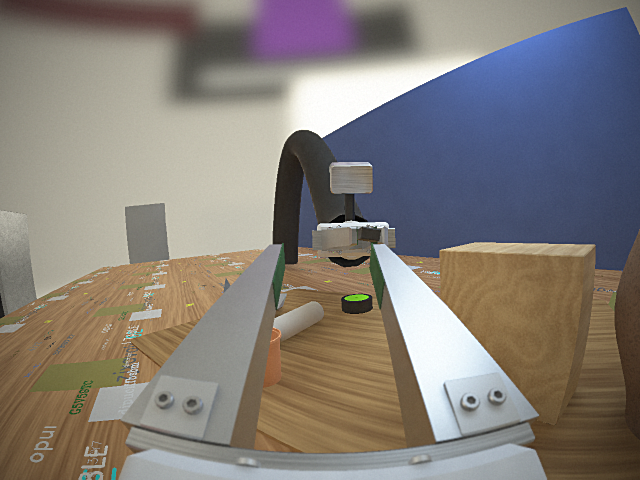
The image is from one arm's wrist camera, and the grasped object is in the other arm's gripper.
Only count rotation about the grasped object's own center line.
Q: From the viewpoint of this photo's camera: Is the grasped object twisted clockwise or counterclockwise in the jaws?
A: Clockwise

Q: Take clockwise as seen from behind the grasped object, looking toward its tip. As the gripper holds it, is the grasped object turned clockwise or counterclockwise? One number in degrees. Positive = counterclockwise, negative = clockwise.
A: +9.8

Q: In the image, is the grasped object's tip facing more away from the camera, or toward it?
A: Toward
